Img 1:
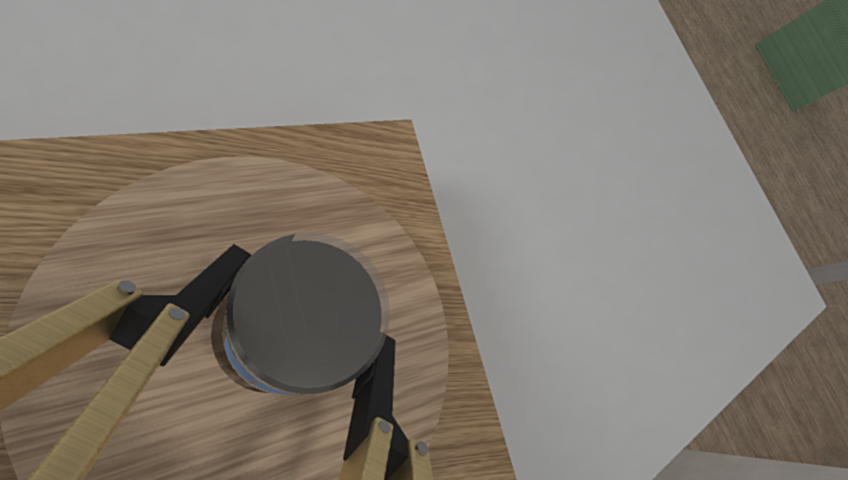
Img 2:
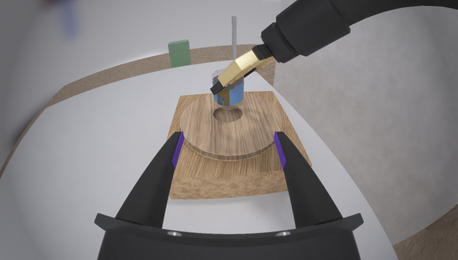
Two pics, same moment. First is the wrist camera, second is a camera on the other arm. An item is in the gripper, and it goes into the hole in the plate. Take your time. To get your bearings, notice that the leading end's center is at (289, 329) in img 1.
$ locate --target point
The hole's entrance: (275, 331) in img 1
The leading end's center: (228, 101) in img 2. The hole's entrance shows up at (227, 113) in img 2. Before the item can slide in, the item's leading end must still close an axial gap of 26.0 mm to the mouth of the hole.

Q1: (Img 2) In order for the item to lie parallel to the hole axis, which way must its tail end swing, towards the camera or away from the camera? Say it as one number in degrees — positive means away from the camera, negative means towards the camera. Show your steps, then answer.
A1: If it were straight, the item would be seen about 58° from end-on
It's seen about 58° from end-on
Its tail end leans 58 - 58 = 0°
So: 0
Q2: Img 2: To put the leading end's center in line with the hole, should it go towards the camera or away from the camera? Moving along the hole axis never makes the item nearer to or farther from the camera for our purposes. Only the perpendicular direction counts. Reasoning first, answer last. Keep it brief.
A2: Leading end at (228, 101), hole at (227, 113)
Gap along the axis ≈ 26.0 mm
Pushed straight in, it lands at (229, 112)
Its miss has a component of 0.8 px away from the camera
Scale that way ≈ 0.28 px/mm
Offset = 0.8 / 0.28 = 2.9 mm
So: towards
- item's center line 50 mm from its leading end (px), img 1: (308, 313)
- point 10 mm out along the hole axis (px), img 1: (278, 328)
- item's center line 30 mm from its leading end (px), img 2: (228, 88)
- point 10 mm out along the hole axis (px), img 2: (227, 109)
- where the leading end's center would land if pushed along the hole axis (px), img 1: (282, 335)
